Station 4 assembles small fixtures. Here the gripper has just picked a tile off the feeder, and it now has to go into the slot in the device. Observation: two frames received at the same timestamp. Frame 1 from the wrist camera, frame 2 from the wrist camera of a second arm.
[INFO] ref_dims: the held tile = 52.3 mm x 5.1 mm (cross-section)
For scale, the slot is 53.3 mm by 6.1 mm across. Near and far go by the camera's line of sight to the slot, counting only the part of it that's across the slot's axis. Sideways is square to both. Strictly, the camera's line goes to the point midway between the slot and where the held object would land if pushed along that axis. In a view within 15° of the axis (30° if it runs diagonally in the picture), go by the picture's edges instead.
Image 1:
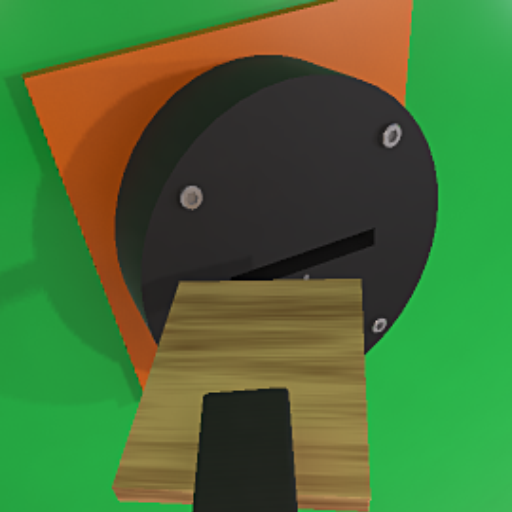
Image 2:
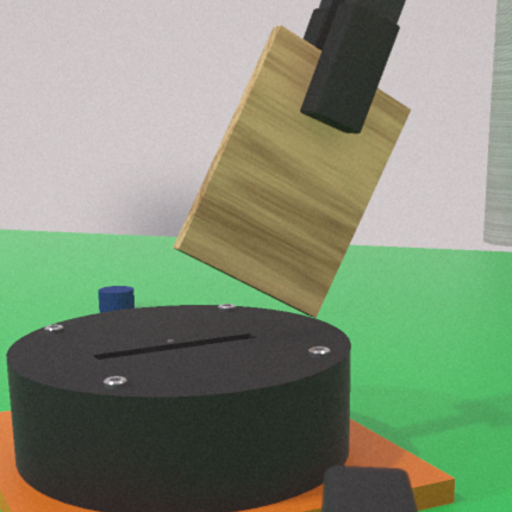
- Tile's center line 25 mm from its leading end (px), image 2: [279, 210]
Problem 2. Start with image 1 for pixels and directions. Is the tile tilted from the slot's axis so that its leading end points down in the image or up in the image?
Up
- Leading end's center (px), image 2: [246, 284]
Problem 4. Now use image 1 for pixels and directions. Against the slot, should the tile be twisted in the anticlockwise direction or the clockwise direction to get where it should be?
anticlockwise
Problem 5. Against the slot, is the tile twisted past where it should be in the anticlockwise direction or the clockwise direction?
clockwise
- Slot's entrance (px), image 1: [305, 260]
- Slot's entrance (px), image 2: [176, 346]
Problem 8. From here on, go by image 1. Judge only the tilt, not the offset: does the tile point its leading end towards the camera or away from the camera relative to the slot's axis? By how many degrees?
16° away
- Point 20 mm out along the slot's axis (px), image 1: [335, 287]
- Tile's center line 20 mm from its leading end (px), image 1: [262, 331]
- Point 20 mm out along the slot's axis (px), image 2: [174, 283]
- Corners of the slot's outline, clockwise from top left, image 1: [229, 277], [375, 227], [374, 245], [232, 294]
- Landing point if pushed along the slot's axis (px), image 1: [243, 260]
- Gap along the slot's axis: 19 mm
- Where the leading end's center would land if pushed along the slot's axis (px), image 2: [247, 342]
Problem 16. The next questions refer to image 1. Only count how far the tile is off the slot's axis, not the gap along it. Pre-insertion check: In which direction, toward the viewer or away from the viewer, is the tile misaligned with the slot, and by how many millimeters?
Toward the viewer, 18 mm
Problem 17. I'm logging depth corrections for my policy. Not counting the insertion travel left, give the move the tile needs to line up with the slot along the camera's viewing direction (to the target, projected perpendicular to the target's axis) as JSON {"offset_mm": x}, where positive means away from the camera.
{"offset_mm": 18}
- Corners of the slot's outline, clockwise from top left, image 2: [92, 354], [249, 333], [257, 337], [98, 359]
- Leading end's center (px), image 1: [268, 287]
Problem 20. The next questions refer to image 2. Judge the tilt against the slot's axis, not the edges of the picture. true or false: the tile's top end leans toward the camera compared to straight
false
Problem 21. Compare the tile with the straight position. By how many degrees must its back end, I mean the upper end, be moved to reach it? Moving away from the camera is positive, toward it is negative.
-16°
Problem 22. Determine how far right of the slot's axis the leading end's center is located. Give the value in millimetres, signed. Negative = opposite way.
22
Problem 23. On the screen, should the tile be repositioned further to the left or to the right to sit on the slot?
It should be repositioned further to the left.
